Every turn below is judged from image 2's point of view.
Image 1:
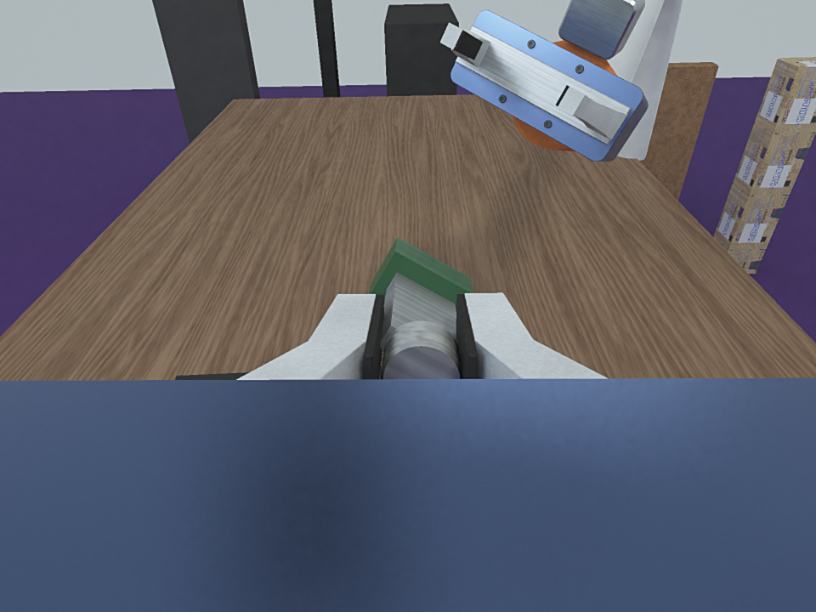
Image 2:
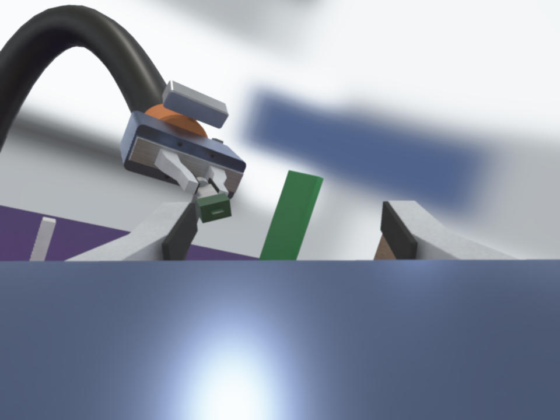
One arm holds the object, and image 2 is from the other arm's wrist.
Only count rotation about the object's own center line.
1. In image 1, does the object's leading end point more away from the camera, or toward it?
away
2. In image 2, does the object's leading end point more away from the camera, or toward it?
toward
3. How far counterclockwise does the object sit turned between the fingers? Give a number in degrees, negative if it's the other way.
30
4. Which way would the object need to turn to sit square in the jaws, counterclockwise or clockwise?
clockwise
